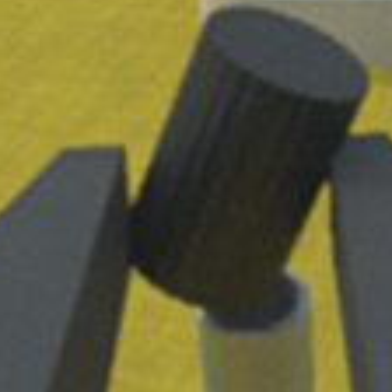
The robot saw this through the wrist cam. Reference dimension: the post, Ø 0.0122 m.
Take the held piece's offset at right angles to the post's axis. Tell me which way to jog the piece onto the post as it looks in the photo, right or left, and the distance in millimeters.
Right, 5.4 millimeters
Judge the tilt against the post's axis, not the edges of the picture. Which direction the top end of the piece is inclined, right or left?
It is inclined to the right.
